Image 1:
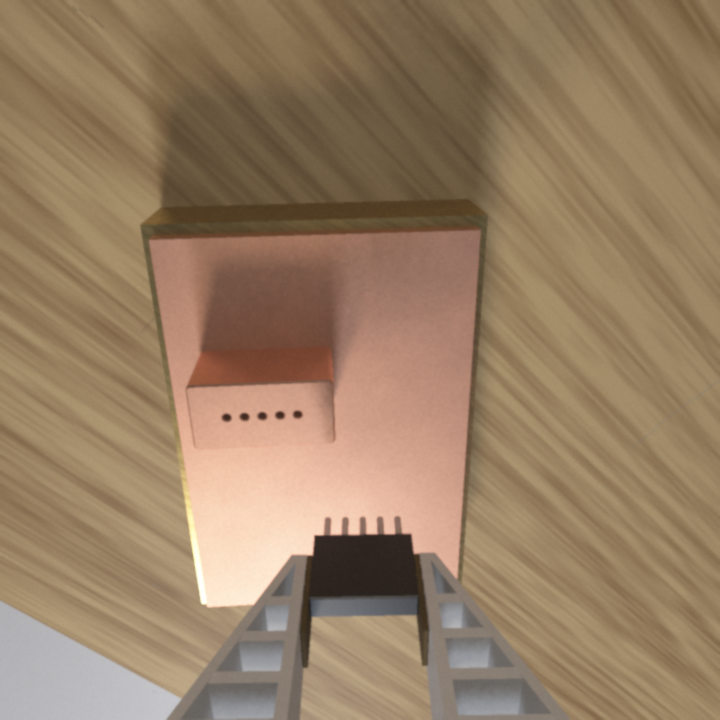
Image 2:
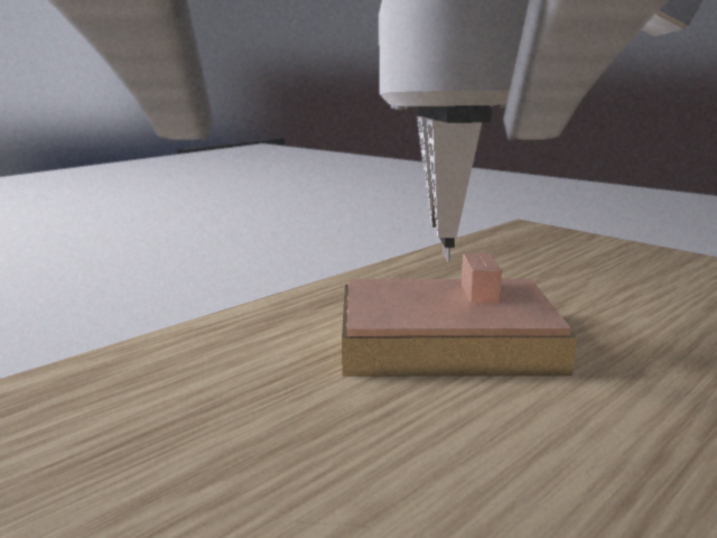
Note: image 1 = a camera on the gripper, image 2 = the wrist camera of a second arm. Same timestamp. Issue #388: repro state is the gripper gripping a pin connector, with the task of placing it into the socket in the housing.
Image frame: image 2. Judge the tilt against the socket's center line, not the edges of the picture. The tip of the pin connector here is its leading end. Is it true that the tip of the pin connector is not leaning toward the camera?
No
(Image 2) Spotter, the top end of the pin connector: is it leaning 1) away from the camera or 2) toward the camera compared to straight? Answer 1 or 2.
1
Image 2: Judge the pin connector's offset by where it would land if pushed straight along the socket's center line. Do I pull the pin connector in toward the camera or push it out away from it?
Push it out away from the camera, 22.3 mm.
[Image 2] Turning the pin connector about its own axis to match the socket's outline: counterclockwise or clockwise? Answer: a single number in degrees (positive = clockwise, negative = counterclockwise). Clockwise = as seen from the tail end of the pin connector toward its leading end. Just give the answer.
0
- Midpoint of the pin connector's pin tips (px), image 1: (362, 519)
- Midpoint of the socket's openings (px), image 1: (262, 416)
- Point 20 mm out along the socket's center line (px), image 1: (252, 475)
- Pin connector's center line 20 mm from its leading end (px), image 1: (363, 595)
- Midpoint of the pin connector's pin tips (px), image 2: (446, 257)
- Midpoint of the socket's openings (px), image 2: (481, 261)
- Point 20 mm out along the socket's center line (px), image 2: (483, 222)
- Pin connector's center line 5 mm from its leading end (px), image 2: (446, 247)
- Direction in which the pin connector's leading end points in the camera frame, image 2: [0.01, 0.97, 0.26]
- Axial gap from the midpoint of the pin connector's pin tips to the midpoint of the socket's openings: 7.7 mm
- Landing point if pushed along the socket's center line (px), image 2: (445, 273)
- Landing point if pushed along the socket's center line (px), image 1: (360, 495)
